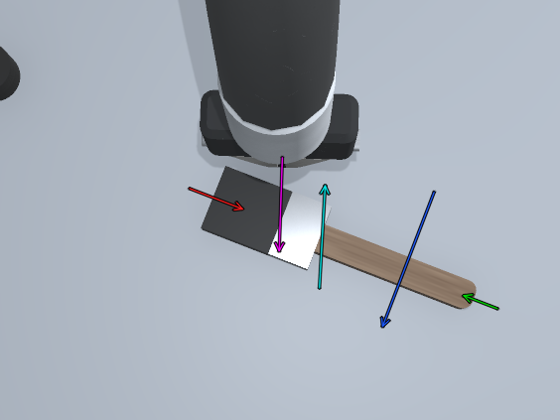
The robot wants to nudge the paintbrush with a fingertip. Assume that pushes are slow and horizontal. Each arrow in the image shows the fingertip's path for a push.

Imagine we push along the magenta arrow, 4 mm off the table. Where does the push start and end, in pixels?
From [282, 157] to [279, 250]

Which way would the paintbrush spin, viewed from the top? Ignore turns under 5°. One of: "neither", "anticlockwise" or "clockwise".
anticlockwise
